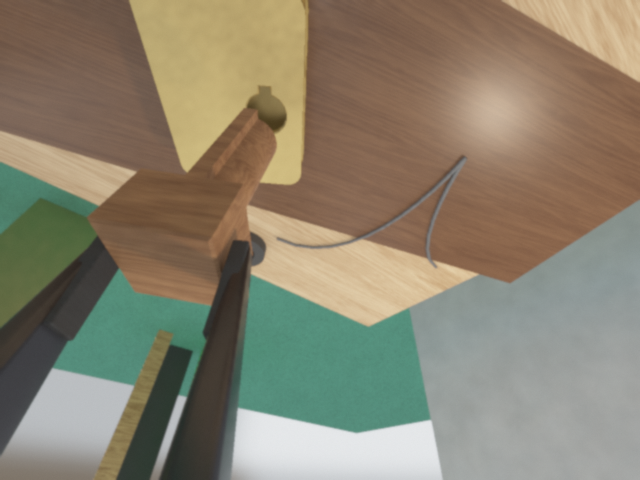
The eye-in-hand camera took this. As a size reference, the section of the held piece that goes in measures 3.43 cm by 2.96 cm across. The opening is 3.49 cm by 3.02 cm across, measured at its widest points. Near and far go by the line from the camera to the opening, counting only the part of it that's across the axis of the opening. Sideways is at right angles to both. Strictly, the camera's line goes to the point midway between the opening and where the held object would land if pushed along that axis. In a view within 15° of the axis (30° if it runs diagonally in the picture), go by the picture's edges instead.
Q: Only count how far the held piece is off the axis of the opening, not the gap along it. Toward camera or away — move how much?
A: 6.7 mm away from the camera.

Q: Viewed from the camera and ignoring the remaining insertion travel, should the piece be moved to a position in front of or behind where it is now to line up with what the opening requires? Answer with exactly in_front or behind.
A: behind

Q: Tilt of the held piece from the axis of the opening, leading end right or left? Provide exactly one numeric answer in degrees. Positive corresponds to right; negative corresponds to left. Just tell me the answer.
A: 7

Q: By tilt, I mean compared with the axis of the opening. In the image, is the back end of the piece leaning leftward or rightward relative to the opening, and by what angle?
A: Leftward, 7°

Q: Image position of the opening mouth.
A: (265, 115)

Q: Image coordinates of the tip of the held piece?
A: (254, 140)

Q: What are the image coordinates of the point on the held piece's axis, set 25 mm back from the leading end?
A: (240, 160)

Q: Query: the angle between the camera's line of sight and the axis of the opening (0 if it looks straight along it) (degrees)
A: 26°

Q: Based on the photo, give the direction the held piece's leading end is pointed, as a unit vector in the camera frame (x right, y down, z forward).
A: [0.15, -0.70, 0.70]

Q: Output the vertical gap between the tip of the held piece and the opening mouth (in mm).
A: 50.7 mm

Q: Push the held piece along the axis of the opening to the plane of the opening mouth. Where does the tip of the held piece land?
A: (267, 106)

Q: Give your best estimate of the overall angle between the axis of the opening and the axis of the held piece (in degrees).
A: 7°
